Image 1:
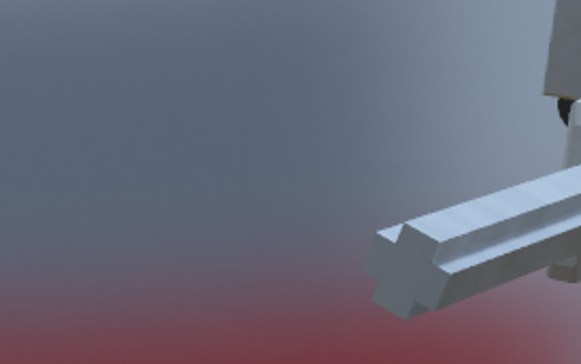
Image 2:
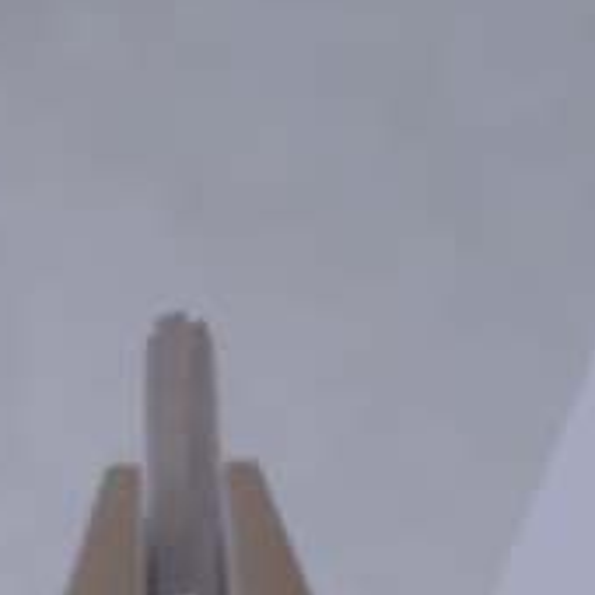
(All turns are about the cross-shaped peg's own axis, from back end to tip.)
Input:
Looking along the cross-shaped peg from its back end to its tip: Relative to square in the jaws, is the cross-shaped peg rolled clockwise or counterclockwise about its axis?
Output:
counterclockwise
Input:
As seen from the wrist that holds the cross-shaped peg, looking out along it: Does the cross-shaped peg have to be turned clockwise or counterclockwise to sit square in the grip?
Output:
clockwise
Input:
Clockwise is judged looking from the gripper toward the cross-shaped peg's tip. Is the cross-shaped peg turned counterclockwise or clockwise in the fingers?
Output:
counterclockwise
